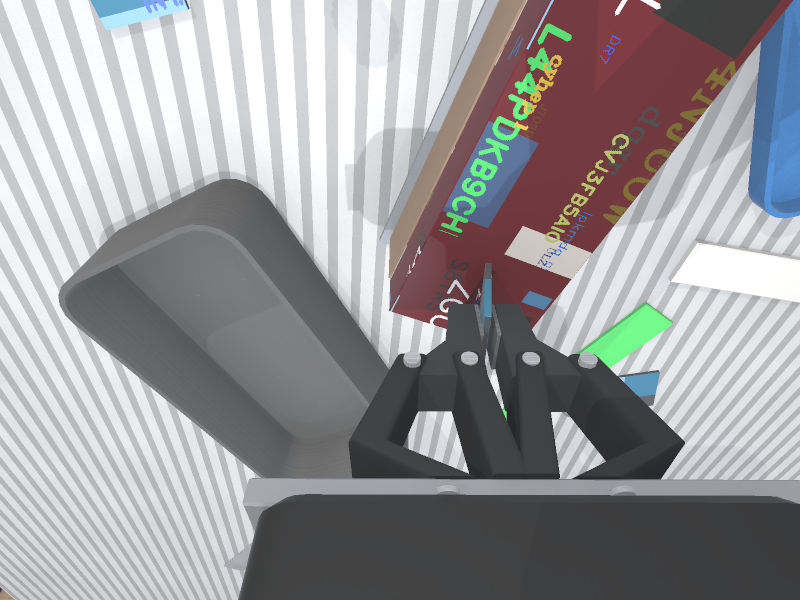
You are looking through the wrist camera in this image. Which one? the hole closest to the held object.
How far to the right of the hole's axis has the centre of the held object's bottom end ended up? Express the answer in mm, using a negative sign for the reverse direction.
3.9
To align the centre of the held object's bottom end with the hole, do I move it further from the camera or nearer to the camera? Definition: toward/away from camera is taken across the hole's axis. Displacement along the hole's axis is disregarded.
further
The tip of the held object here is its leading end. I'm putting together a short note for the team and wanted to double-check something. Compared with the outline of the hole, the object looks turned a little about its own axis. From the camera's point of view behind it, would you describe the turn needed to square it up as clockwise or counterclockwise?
Clockwise
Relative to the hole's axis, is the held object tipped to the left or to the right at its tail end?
left
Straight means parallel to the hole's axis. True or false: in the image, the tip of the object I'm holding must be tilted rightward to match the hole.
False
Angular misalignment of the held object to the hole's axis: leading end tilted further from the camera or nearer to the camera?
further
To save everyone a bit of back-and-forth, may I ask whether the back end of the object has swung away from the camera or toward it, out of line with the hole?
Toward
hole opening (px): [474, 296]
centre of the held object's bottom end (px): [484, 291]
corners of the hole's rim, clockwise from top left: [487, 268], [495, 271], [462, 322], [454, 319]
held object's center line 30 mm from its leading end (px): [483, 344]
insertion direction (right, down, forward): [0.00, -0.62, 0.79]
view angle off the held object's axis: 32 degrees
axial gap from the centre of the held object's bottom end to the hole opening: 1.1 mm
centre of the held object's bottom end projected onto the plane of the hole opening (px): [484, 289]
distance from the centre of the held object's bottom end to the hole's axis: 4.5 mm
